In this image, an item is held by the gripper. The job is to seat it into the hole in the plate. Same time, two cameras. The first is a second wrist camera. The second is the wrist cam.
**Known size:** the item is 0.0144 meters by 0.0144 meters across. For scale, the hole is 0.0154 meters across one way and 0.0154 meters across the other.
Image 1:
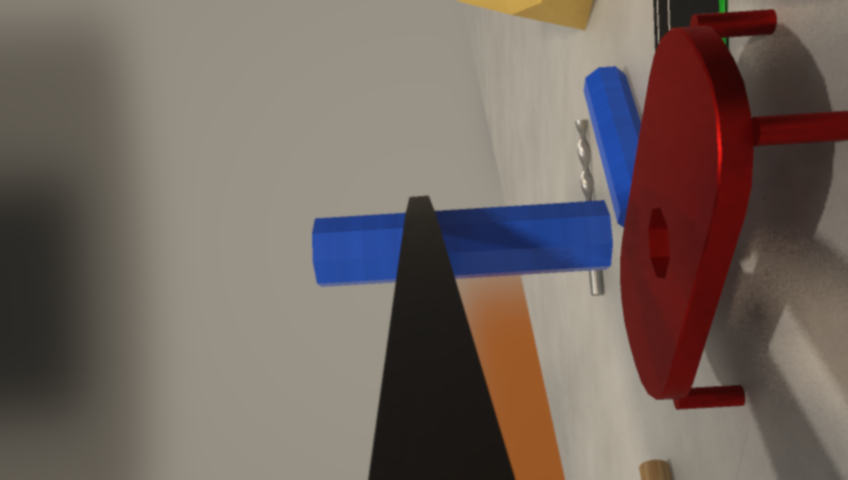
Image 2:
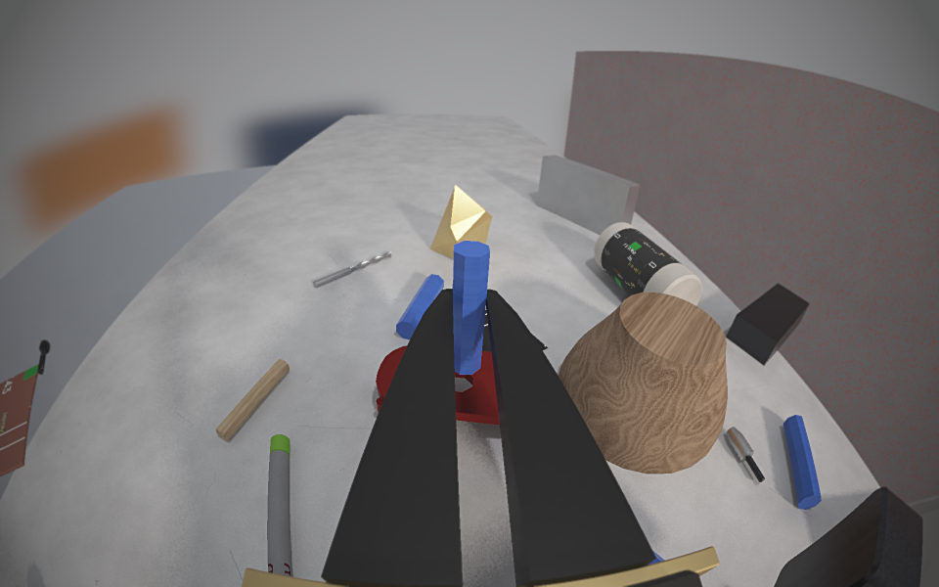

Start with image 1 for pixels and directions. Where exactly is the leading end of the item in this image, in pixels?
[605, 235]

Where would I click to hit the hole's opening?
[658, 243]

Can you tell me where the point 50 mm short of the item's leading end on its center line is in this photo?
[375, 249]

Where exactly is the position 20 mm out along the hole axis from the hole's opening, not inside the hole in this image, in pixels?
[567, 248]

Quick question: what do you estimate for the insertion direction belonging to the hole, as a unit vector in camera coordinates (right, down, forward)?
[1.00, -0.06, -0.02]

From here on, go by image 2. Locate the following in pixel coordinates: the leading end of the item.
[465, 364]

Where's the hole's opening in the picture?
[457, 380]

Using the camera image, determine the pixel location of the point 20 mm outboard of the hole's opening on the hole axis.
[459, 351]

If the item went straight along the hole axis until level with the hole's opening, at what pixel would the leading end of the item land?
[464, 381]

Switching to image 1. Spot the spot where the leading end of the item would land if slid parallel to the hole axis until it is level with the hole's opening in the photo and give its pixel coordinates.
[660, 231]

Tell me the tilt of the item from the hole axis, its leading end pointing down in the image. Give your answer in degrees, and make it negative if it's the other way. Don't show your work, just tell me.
0

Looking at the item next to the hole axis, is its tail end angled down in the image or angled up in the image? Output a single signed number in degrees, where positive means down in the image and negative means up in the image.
0

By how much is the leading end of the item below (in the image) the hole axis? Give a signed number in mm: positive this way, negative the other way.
-2.4

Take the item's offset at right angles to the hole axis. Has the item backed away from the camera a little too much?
No

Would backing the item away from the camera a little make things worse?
No

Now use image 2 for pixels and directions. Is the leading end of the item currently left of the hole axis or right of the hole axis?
right

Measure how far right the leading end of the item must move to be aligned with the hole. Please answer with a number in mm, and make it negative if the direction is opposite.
-3.3
